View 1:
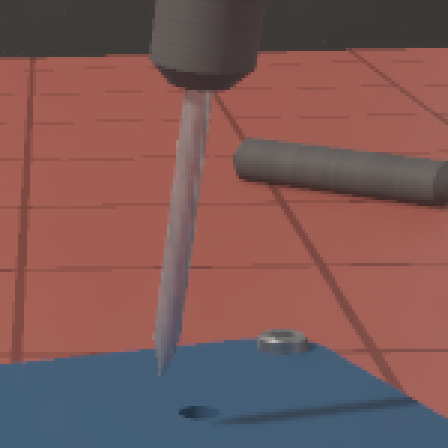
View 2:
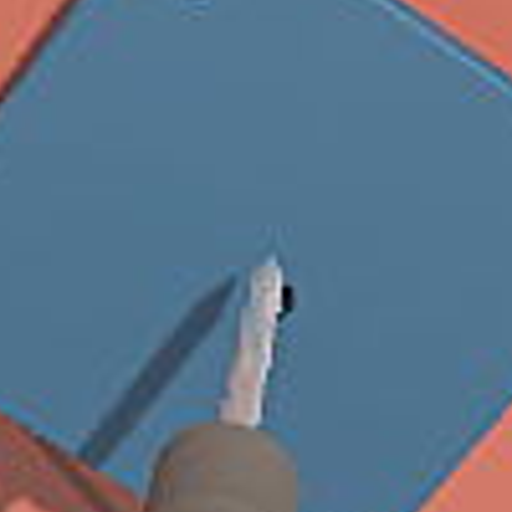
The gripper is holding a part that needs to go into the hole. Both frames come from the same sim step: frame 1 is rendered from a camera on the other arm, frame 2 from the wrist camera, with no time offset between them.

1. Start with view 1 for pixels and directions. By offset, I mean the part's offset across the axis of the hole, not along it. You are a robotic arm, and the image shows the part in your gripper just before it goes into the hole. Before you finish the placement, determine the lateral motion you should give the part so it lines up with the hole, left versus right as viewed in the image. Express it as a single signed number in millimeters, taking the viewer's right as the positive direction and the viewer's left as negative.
+3.9 mm
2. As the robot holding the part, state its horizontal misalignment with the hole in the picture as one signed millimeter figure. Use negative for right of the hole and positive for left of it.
+3.9 mm
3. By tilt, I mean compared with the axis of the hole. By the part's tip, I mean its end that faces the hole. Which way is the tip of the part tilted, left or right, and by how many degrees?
Left, 6 degrees
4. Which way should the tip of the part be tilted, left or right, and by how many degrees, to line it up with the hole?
Right, 6 degrees
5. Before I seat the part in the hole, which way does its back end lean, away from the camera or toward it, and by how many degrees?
Toward the camera, by 3 degrees.
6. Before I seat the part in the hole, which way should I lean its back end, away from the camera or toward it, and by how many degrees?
Away from the camera, by 3 degrees.
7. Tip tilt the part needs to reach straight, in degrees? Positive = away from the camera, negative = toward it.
-3°
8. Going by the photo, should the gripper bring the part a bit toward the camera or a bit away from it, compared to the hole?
A bit away from the camera, 6.4 mm.
